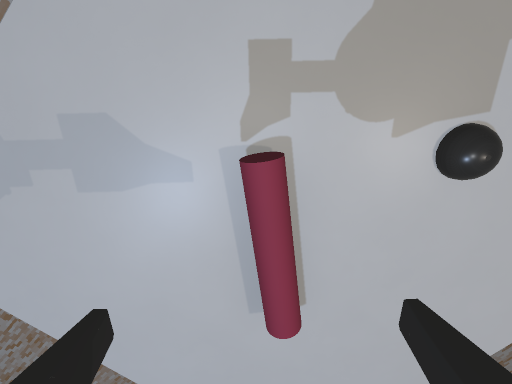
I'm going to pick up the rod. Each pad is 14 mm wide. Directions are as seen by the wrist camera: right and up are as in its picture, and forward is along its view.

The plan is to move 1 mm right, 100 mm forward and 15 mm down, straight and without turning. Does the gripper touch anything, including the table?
No.
